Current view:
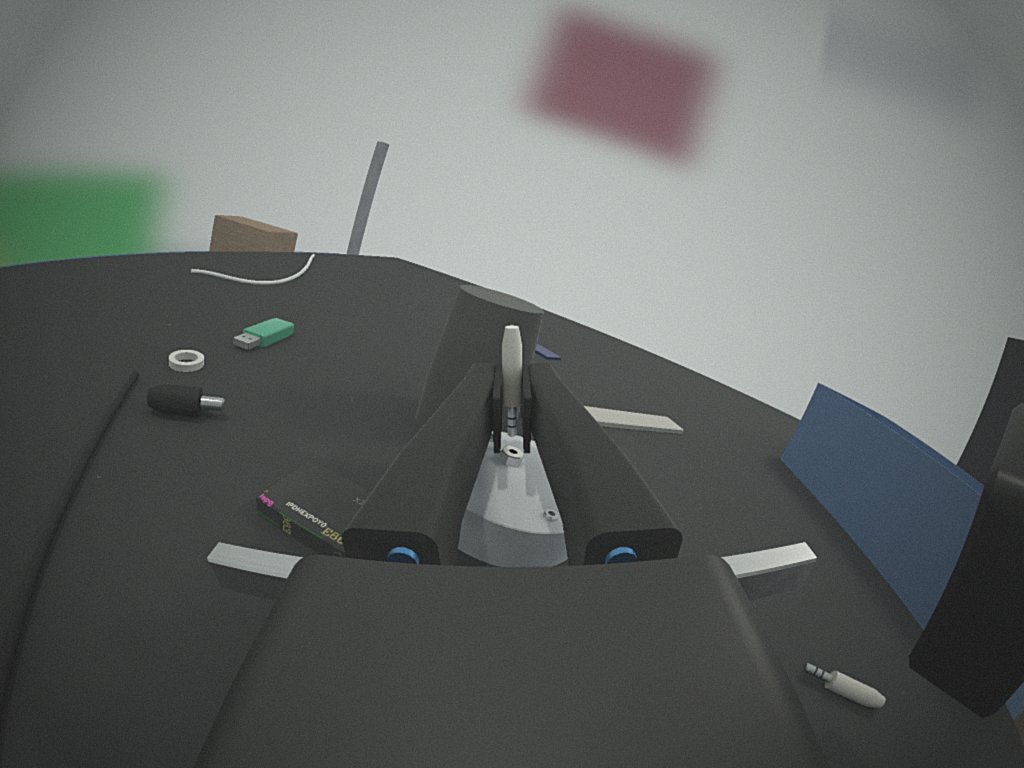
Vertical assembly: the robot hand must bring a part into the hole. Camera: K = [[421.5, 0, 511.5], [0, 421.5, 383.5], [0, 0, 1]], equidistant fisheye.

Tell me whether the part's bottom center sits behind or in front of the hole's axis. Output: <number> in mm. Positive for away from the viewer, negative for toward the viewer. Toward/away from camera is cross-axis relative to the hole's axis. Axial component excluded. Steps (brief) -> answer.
Bottom at [512, 435], hole at [513, 451]
Gap along the axis ≈ 2.2 mm
Pushed straight in, it lands at [510, 440]
Its miss has a component of 9.7 px away from the viewer
Scale that way ≈ 1.15 px/mm
Offset = 9.7 / 1.15 = 8.4 mm
=> 8.4
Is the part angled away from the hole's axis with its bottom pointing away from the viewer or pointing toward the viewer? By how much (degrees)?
Away, 3°
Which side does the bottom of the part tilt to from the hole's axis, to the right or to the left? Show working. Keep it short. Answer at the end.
Bottom at [512, 435]
30 mm back along its center line: [512, 363]
If it were straight, that would be at [536, 367]
The difference has a component of 23.6 px to the left
At about 2.68 px/mm, that's 23.6 / 2.68 = 8.8 mm
Its tail end leans asin(8.8 / 30) = 17° that way, so its bottom points to the right
=> Right
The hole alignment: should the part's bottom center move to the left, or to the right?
Right
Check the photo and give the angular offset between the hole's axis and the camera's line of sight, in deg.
62°
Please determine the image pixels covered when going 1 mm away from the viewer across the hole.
1.2
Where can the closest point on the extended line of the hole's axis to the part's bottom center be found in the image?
[514, 446]
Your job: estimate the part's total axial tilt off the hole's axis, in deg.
17°
